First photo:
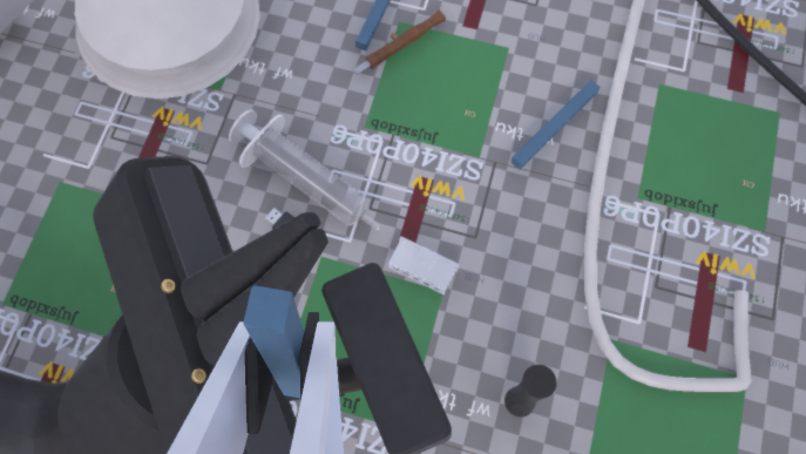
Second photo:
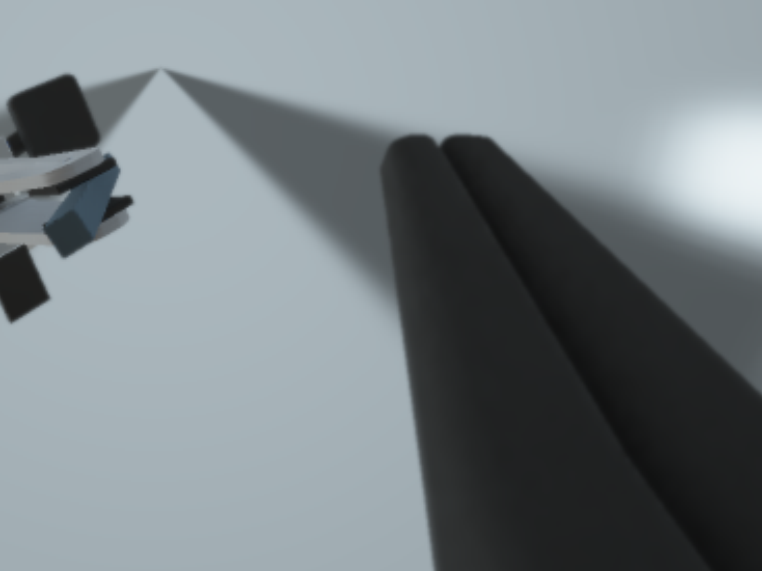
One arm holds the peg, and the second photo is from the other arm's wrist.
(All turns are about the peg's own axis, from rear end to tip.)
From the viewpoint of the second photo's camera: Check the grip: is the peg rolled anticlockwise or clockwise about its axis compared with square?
anticlockwise
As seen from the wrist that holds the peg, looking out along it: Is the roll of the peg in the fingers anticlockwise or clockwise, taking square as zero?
clockwise
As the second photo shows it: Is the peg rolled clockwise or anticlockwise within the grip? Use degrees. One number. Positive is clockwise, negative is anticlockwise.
-9.5
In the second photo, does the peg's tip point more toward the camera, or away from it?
toward
